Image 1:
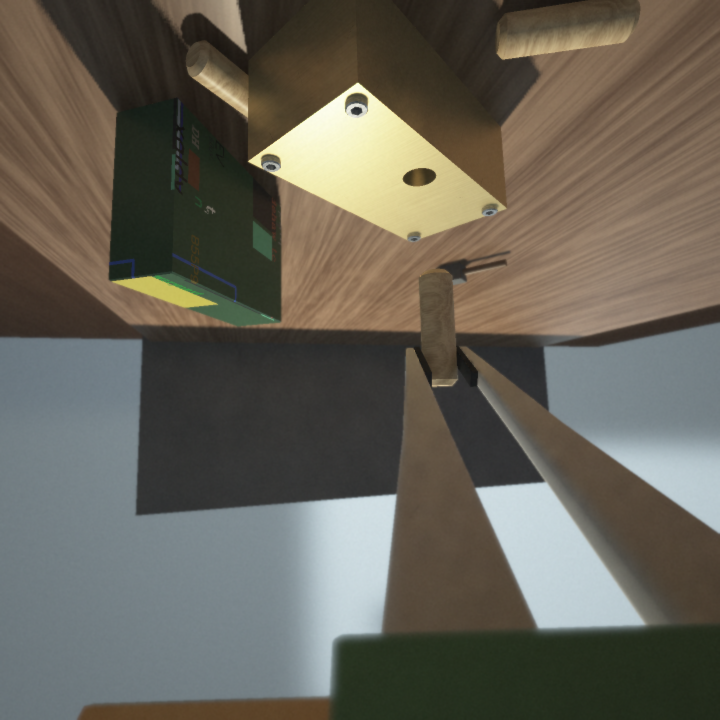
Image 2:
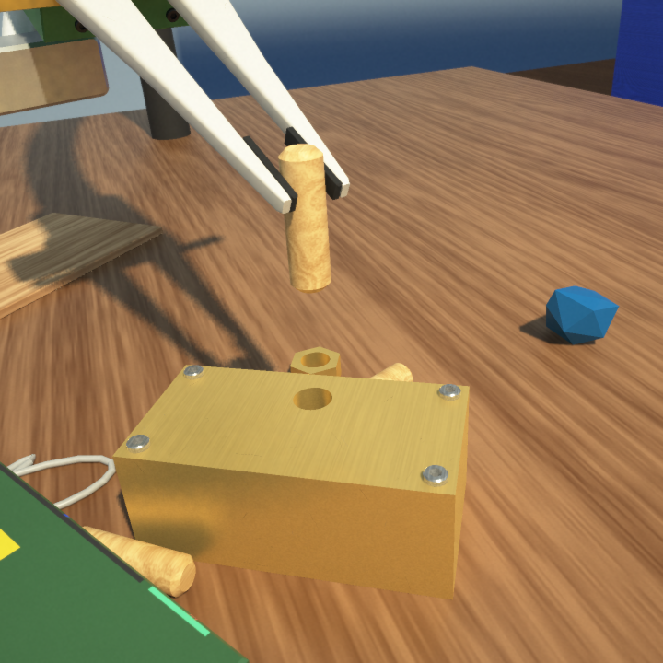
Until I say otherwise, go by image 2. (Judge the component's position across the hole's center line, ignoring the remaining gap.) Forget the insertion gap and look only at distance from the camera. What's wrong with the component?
Too far from the camera.
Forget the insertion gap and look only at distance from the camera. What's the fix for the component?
Move it toward the camera.
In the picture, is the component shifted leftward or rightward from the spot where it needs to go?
It's shifted rightward.
